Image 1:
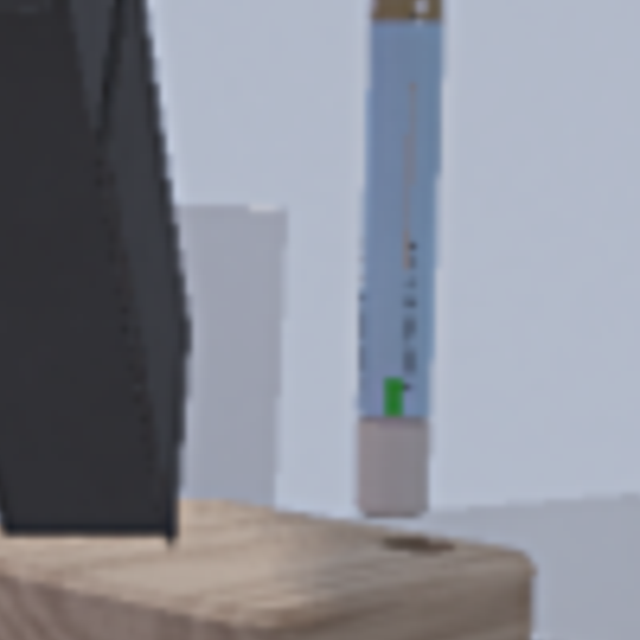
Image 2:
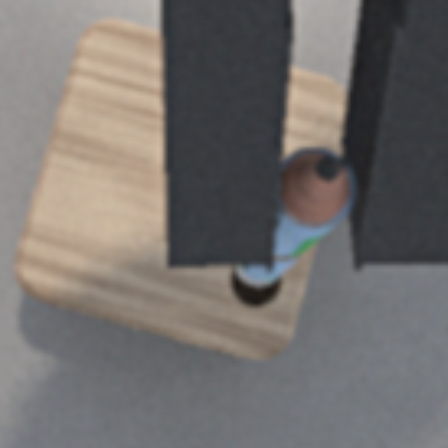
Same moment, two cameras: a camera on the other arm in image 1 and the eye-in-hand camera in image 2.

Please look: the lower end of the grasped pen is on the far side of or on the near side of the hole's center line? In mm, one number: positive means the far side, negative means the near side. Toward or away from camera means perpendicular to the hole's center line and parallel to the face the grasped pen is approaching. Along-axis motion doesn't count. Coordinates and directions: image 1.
+1.6
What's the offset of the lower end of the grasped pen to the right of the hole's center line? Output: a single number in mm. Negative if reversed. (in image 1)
-3.5
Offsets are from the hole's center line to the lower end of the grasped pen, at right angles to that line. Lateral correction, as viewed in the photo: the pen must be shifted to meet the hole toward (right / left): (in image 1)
Right
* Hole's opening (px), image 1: (415, 545)
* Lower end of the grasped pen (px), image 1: (390, 514)
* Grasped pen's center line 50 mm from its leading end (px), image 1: (402, 140)
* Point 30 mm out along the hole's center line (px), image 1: (426, 321)
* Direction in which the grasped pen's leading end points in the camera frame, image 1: [-0.03, 0.99, 0.11]
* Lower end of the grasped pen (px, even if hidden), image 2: (258, 261)
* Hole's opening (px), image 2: (256, 281)
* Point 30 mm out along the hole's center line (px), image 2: (266, 273)
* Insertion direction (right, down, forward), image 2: [-0.02, 0.13, 0.99]
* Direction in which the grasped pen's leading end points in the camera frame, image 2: [-0.01, 0.14, 0.99]
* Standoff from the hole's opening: 3.7 mm
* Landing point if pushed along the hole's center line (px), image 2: (257, 262)
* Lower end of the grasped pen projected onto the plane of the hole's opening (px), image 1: (389, 541)
